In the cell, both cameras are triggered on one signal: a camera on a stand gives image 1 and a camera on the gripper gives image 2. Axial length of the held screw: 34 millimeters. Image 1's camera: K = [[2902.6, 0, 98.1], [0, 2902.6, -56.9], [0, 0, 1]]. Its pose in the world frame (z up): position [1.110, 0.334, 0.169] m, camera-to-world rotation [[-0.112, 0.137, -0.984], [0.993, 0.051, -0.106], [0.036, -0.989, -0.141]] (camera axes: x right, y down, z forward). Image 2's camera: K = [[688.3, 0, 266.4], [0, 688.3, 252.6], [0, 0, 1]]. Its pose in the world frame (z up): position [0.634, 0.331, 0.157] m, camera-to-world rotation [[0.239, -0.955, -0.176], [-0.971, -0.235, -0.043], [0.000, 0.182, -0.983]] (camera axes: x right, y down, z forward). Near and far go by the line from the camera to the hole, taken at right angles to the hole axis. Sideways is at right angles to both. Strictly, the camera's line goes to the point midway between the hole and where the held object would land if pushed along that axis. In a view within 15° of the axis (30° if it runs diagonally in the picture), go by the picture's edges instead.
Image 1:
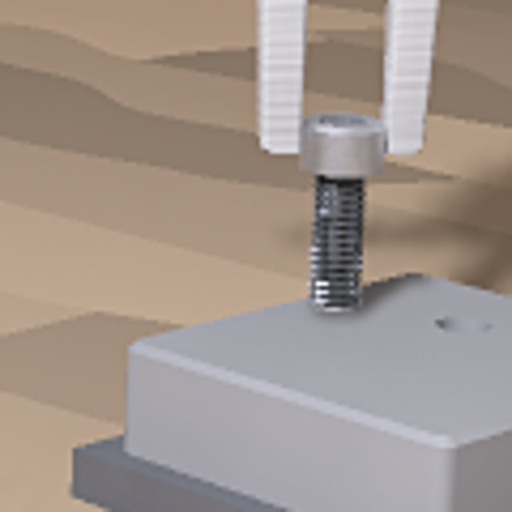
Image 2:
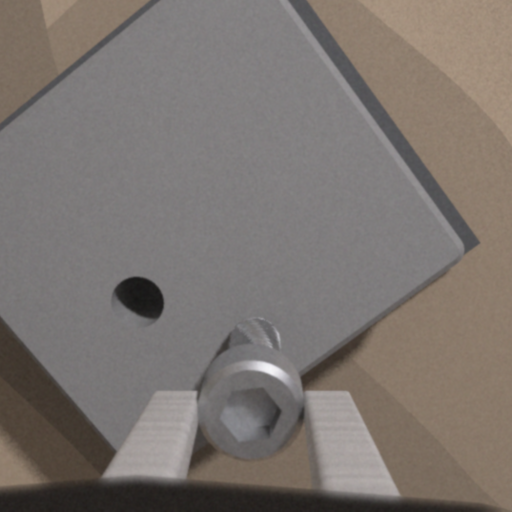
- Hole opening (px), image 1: (464, 325)
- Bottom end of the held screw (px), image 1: (333, 304)
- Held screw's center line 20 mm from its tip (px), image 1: (339, 197)
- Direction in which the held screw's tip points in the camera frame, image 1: [-0.04, 0.99, 0.14]
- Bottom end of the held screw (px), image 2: (255, 341)
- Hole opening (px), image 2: (137, 302)
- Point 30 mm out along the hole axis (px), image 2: (100, 352)
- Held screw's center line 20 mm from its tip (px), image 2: (252, 378)
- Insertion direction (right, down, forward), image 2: [0.00, -0.18, 0.98]
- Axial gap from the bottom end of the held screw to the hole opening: 1.8 mm
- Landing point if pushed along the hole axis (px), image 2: (255, 338)
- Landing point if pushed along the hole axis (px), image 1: (333, 314)
